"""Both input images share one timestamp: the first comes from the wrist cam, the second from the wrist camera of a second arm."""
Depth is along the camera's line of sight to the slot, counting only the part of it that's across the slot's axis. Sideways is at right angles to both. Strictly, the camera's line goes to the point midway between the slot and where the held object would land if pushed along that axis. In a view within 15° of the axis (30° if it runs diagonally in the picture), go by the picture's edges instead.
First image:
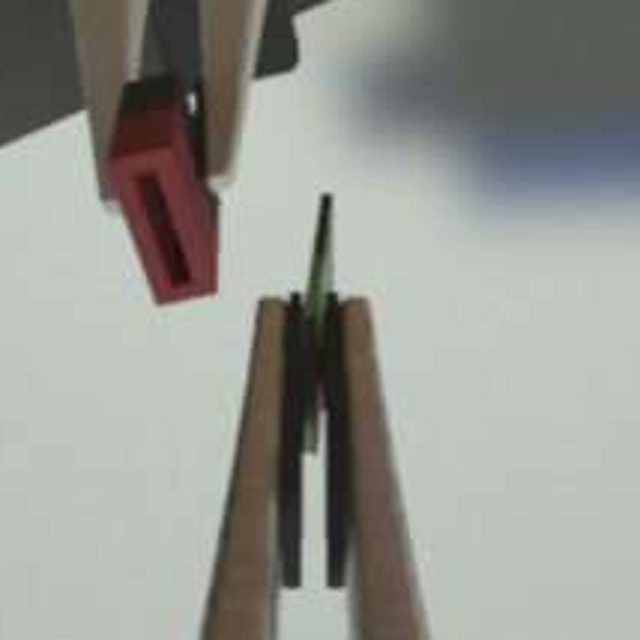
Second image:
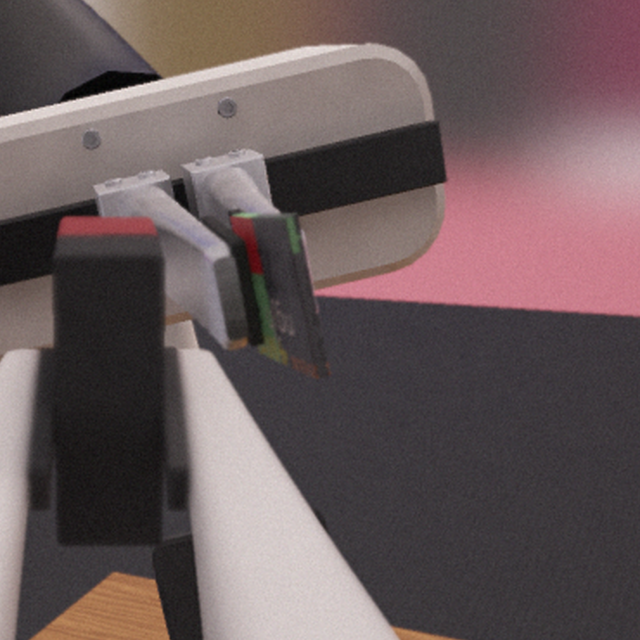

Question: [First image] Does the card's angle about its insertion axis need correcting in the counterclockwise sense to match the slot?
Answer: Yes.

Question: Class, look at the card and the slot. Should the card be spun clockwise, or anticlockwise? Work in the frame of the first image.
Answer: anticlockwise

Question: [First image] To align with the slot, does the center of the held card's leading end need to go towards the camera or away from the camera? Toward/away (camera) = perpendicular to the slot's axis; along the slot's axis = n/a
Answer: Away

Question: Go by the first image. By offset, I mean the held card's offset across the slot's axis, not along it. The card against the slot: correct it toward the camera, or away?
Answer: away

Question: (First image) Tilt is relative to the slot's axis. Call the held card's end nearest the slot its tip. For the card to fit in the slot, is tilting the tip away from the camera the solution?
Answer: No

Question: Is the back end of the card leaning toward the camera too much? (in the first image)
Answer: Yes

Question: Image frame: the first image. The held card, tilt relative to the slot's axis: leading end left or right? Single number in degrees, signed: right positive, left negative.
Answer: +9

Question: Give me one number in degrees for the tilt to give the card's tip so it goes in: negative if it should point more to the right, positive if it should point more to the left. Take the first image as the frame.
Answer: +9°

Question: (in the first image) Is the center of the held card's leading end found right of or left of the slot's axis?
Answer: Right

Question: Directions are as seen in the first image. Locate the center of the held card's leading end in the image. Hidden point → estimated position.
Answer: [327, 253]

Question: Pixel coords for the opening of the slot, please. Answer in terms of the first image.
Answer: [163, 230]

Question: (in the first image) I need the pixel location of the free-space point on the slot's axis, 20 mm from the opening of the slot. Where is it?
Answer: [154, 309]

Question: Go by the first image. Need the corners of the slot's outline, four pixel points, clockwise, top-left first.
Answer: [132, 175], [154, 170], [192, 282], [171, 287]

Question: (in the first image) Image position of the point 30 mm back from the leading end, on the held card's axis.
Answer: [311, 375]

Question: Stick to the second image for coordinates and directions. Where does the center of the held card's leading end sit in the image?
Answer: [307, 297]

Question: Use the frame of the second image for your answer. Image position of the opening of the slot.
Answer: [107, 342]

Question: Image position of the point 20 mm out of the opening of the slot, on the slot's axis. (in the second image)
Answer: [106, 309]

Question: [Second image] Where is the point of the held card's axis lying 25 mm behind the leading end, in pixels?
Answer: [261, 286]

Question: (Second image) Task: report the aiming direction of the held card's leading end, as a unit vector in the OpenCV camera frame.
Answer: [0.14, 0.13, -0.98]

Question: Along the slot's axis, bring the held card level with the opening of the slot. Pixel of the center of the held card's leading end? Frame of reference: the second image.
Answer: [323, 315]

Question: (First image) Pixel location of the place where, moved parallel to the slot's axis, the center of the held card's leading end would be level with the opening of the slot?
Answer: [321, 211]
